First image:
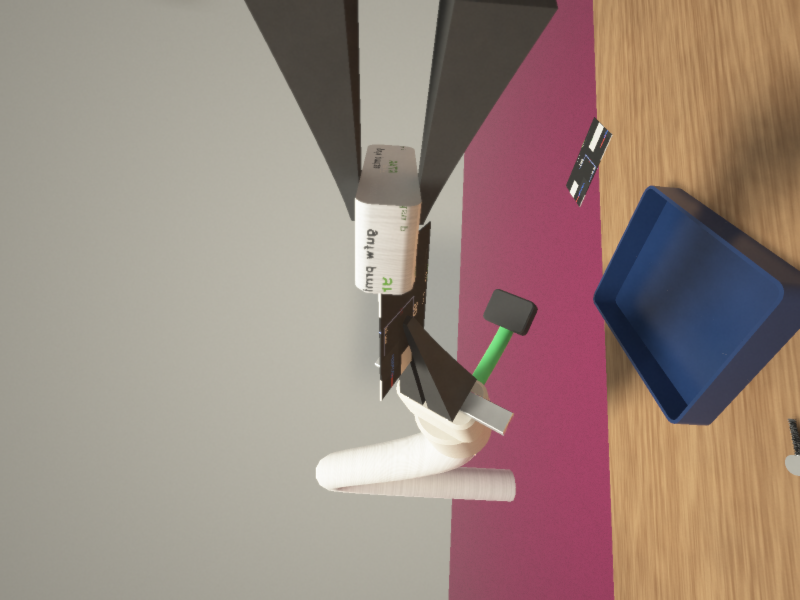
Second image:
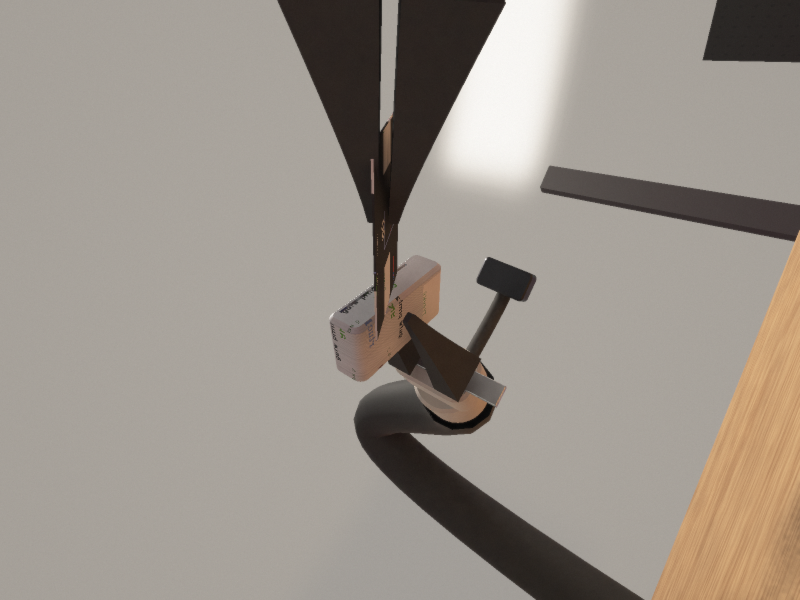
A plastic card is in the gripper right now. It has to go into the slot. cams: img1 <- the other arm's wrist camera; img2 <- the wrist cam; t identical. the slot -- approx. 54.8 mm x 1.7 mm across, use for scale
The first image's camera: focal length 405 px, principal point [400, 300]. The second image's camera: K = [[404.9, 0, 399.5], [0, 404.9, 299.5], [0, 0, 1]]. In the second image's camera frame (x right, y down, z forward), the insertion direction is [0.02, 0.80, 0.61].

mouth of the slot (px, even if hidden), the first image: [372, 244]
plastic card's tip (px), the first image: [407, 240]
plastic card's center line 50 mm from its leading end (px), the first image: [404, 323]
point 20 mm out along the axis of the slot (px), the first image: [371, 281]
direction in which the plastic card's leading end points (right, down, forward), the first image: [0.02, -0.82, -0.57]
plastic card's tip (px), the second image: [387, 303]
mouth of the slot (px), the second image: [375, 286]
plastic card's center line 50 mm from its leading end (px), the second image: [387, 211]
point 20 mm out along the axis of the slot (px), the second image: [373, 254]
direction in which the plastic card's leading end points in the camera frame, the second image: [-0.02, 0.78, 0.63]
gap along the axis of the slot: 2 mm
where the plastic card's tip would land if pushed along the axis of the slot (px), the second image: [387, 307]
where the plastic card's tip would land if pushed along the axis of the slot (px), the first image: [407, 236]
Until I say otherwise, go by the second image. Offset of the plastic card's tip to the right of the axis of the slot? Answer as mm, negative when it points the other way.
6
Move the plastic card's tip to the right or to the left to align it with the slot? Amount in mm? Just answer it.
left, 6 mm
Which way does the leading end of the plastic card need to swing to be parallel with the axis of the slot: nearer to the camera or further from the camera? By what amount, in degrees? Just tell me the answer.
nearer, 2°
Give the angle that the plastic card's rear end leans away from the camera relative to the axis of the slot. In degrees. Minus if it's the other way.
-2
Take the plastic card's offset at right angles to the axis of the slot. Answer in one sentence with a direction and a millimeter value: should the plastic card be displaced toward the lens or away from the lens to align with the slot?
It should be displaced 19 mm away from the lens.
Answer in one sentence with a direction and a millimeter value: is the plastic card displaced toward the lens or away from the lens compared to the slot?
It is displaced 19 mm toward the lens.
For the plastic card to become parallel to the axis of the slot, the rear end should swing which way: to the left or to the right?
left
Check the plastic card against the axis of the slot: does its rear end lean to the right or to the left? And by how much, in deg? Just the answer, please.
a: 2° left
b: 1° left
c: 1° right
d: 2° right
d
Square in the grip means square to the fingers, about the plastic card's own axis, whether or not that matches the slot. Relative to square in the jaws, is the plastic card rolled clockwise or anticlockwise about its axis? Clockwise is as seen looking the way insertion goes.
clockwise
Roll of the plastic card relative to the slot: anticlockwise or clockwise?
anticlockwise
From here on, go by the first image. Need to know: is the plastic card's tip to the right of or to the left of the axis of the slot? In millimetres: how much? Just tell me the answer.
right, 16 mm
